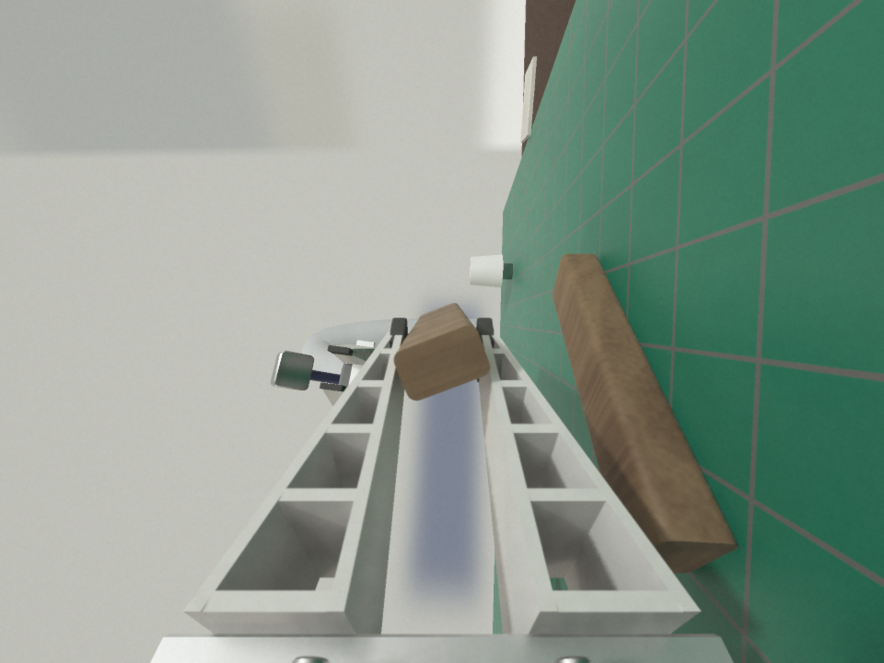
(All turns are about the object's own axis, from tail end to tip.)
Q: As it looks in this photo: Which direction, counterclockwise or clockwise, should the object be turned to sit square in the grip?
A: clockwise

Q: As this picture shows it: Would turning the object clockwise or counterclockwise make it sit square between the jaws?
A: clockwise

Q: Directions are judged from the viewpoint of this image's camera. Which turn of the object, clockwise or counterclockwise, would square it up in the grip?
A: clockwise
